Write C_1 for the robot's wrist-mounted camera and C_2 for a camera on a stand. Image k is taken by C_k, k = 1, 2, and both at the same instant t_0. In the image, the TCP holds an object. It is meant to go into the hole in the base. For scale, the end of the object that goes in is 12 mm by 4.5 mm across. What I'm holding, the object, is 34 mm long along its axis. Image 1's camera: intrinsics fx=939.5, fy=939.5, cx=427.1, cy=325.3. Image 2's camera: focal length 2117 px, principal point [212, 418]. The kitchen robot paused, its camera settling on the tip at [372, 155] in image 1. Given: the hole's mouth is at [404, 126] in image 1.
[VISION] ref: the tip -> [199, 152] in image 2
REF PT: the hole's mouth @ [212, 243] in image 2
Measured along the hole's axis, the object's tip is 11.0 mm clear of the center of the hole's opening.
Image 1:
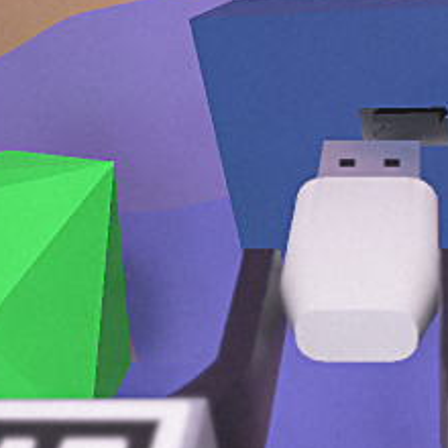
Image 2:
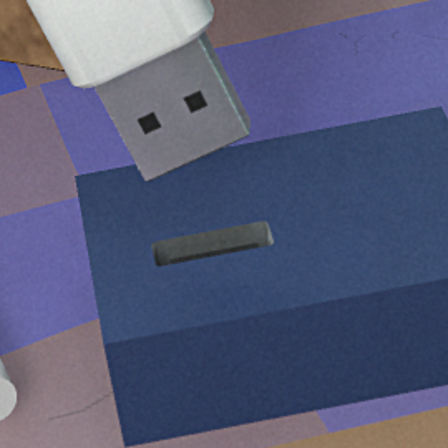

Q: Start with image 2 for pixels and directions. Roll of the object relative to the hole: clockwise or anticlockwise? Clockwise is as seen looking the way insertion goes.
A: Clockwise
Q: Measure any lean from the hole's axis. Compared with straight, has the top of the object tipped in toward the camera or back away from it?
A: It has tipped 11 degrees back away from the camera.
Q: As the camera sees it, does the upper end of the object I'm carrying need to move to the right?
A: Yes
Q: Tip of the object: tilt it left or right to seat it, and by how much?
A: Left by 18°
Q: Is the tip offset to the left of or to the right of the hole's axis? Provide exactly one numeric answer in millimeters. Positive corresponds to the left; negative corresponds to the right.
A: -0.2
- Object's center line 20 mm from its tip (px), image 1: [364, 249]
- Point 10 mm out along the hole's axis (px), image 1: [377, 152]
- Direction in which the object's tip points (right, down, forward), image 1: [0.00, -0.65, 0.76]
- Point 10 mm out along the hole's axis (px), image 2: [198, 161]
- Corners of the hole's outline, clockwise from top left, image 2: [150, 242], [266, 220], [274, 244], [155, 267]
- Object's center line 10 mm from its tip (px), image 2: [154, 68]
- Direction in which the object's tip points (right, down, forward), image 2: [0.45, 0.80, 0.40]
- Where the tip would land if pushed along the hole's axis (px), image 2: [213, 243]
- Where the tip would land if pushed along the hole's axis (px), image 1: [403, 126]
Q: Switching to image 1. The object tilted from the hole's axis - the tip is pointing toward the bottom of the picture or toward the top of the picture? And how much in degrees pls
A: 9 degrees up
